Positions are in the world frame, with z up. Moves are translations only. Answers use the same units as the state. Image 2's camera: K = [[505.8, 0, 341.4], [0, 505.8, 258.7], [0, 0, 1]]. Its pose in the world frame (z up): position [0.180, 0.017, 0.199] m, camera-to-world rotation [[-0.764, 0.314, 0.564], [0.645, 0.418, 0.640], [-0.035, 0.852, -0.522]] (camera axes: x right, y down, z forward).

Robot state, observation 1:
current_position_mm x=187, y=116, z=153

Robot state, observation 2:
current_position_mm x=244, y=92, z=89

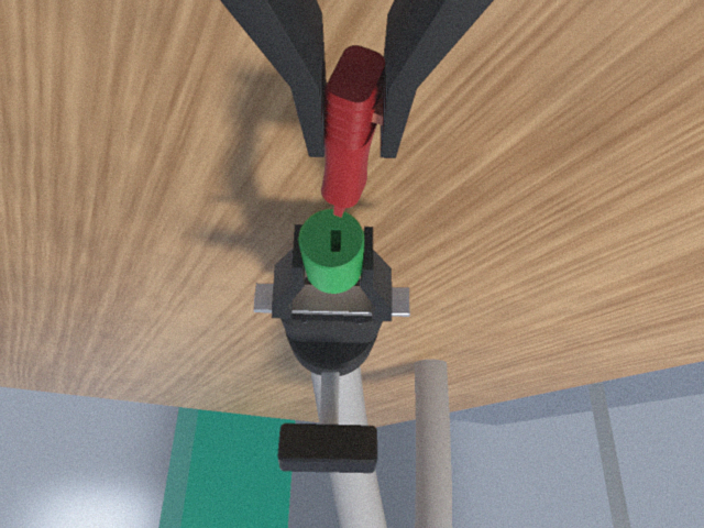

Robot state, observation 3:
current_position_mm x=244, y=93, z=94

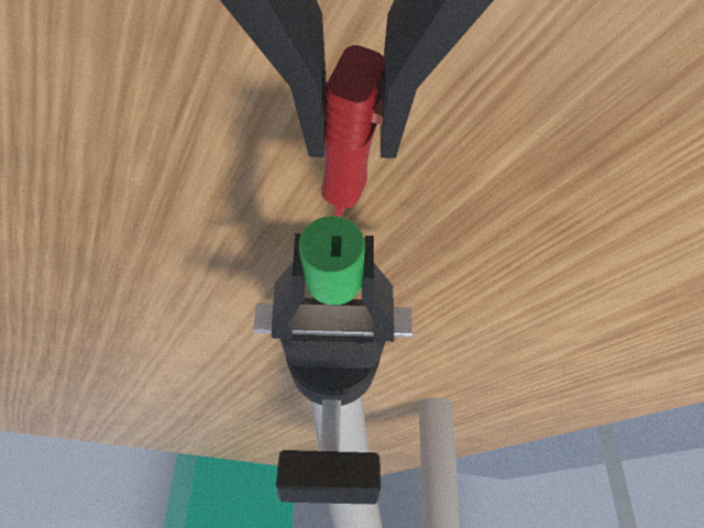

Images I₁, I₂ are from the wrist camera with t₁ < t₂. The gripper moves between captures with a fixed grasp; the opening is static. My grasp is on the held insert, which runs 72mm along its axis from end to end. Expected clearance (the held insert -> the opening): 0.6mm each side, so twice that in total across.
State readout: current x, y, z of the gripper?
x=244, y=93, z=94

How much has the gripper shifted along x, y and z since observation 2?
x=0, y=1, z=5
